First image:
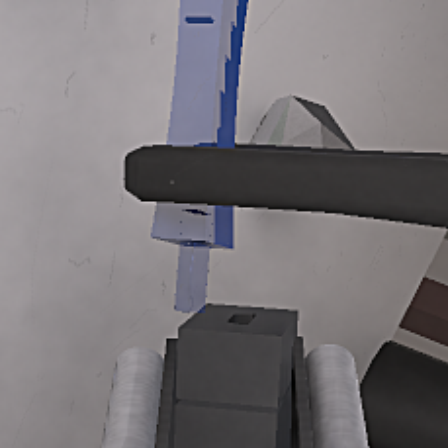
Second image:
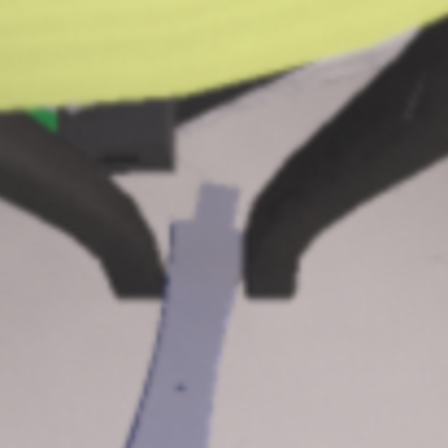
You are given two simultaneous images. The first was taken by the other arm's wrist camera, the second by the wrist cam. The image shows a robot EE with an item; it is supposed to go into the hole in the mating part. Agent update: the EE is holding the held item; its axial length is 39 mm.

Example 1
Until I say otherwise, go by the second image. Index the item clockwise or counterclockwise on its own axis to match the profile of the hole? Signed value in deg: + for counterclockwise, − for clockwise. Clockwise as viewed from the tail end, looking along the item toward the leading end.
4
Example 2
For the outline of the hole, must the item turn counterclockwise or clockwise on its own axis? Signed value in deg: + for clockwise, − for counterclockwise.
-4
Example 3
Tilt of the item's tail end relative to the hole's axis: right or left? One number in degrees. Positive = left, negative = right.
11
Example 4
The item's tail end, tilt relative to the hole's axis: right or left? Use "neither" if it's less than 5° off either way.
left
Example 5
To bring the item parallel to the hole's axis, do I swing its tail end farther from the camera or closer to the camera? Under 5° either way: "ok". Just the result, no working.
ok
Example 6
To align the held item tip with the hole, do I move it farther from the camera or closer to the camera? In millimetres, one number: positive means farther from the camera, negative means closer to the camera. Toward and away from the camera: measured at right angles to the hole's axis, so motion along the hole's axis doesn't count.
-0.7
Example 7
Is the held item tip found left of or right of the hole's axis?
right
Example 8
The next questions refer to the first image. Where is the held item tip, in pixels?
(188, 311)
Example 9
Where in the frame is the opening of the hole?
(241, 318)
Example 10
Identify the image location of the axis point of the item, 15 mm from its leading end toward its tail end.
(201, 153)
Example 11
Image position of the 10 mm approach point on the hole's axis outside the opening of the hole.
(245, 225)
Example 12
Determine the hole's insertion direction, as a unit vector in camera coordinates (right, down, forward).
[-0.04, 0.97, 0.24]
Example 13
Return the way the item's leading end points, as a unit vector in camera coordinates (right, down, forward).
[-0.08, 0.99, 0.06]
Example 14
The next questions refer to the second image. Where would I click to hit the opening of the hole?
(117, 160)
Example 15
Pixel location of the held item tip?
(221, 186)
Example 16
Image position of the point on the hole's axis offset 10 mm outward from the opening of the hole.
(115, 230)
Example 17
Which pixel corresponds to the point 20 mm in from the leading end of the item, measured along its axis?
(192, 327)
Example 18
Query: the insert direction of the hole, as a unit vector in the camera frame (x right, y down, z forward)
[0.00, -0.98, 0.19]
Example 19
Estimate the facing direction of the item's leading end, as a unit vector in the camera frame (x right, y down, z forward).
[0.18, -0.97, 0.18]
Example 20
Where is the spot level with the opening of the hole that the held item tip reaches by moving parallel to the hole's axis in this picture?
(221, 165)
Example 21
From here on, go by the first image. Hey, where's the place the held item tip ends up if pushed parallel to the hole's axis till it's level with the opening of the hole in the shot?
(187, 343)
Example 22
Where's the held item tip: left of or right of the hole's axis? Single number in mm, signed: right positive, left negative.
-5.3
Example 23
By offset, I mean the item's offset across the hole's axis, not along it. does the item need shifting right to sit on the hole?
yes
